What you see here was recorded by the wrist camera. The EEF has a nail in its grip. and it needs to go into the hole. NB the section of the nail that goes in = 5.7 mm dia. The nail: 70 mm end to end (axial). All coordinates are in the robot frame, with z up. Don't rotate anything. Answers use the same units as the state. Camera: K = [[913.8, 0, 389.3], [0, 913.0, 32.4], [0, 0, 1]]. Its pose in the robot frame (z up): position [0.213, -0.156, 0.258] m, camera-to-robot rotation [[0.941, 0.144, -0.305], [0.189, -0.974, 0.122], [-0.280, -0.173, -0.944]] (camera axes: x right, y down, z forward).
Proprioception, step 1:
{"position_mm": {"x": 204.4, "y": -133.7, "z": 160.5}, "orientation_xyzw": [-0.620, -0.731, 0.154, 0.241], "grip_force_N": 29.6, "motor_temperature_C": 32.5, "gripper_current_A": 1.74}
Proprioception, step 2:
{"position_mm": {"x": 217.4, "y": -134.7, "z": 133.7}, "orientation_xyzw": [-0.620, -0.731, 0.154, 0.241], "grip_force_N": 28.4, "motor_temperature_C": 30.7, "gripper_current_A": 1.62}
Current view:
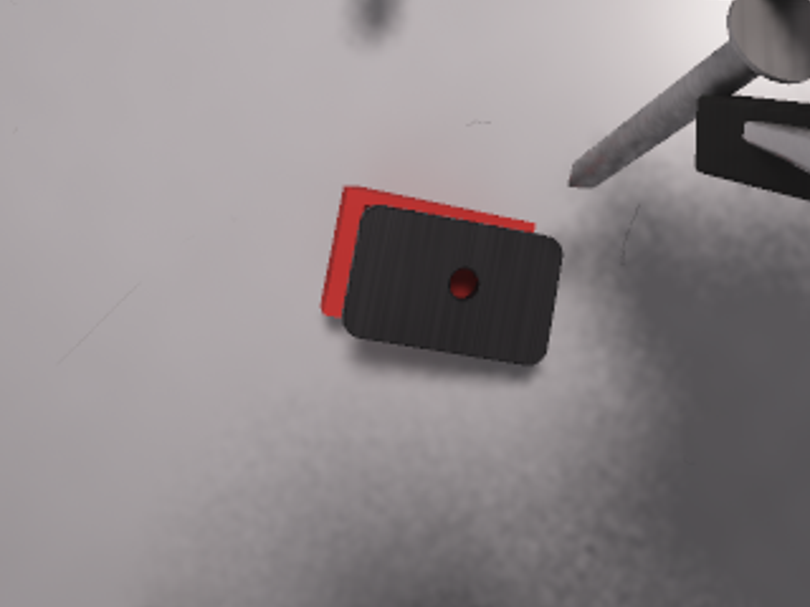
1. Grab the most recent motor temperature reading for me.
30.7 C

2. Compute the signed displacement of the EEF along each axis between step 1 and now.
{"x": 13.0, "y": -1.0, "z": -26.8}
